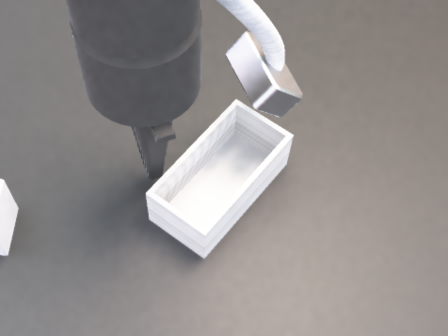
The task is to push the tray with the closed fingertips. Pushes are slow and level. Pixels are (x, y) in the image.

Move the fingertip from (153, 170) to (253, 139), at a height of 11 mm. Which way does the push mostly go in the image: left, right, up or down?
right

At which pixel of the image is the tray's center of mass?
(220, 180)

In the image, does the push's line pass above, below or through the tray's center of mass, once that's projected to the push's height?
Above it

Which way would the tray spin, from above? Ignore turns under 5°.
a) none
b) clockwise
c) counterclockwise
b
